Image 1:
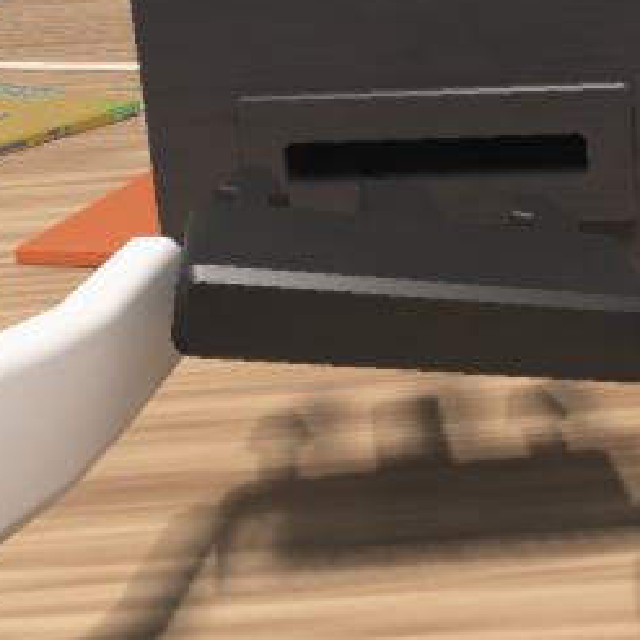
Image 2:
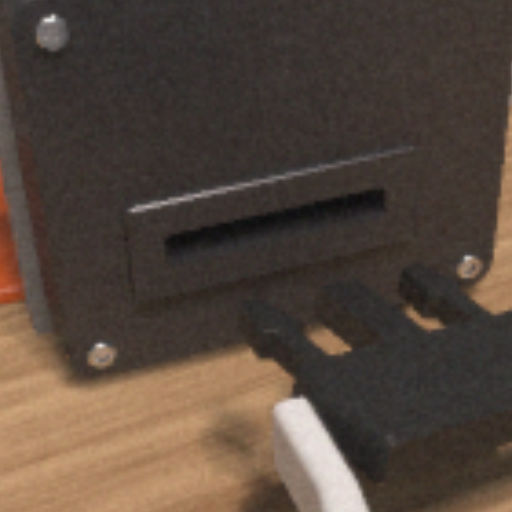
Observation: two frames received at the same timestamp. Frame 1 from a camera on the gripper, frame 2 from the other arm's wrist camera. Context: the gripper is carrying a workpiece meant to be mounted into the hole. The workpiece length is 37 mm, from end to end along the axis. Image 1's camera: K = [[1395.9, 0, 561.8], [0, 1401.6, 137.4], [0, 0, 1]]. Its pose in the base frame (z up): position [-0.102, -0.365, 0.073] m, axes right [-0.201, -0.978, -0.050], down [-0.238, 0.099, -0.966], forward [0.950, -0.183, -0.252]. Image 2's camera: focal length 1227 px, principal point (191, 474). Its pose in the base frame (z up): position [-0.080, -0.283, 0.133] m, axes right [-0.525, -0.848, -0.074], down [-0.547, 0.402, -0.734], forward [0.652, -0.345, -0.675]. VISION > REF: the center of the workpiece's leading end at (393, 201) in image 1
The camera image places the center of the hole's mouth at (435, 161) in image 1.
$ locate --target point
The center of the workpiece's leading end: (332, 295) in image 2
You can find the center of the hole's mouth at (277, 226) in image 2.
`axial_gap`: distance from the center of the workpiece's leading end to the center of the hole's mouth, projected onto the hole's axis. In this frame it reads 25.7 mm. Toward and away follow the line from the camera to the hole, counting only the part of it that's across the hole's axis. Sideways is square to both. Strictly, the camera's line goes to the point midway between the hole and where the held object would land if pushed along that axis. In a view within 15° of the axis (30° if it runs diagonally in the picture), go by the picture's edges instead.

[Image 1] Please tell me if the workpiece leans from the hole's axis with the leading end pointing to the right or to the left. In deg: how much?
Left, 12.7°
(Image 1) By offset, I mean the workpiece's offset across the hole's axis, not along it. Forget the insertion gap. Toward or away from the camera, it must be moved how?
Away from the camera
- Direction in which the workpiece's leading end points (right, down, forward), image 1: [-0.20, -0.25, 0.95]
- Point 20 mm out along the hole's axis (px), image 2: (322, 290)
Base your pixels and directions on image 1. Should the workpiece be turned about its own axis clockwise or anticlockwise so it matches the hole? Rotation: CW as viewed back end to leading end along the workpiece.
Anticlockwise
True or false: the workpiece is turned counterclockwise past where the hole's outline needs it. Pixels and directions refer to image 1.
False
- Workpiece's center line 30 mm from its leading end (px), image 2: (468, 400)
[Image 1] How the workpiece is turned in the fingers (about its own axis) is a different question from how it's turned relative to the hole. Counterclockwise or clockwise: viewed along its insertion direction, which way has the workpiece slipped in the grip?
It has slipped clockwise in the grip.
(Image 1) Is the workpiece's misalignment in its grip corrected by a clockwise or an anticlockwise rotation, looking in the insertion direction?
Anticlockwise
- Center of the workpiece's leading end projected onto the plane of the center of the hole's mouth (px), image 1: (428, 139)
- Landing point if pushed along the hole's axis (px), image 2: (273, 212)
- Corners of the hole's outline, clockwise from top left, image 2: (164, 236), (386, 186), (384, 217), (167, 267)
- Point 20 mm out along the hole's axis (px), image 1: (409, 210)
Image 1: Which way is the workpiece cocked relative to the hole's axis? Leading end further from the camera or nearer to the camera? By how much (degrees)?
Further, 7.6°
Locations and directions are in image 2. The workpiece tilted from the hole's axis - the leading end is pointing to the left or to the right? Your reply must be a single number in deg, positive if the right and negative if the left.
-12.7
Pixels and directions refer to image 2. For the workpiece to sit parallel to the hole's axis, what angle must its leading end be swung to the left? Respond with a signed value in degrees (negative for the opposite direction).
-12.7
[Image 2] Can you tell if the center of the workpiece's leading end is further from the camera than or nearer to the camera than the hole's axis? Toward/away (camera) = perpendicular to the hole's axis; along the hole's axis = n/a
Nearer
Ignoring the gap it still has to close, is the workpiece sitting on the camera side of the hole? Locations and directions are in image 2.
Yes
